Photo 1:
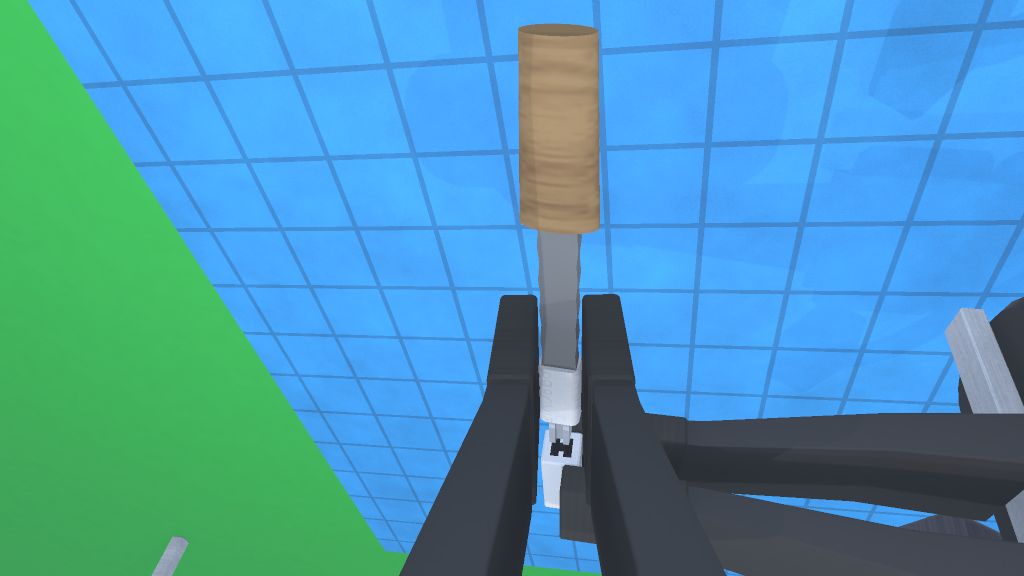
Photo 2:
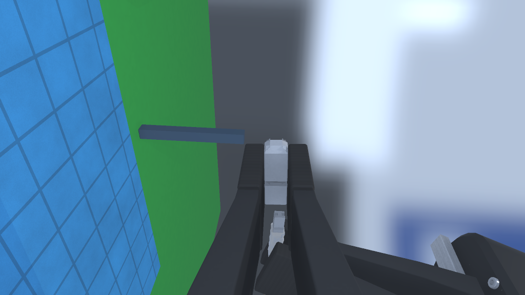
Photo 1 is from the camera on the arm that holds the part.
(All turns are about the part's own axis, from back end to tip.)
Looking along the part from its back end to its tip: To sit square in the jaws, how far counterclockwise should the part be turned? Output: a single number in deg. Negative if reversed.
11

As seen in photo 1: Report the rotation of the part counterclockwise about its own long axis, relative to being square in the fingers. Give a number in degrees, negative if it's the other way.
-11
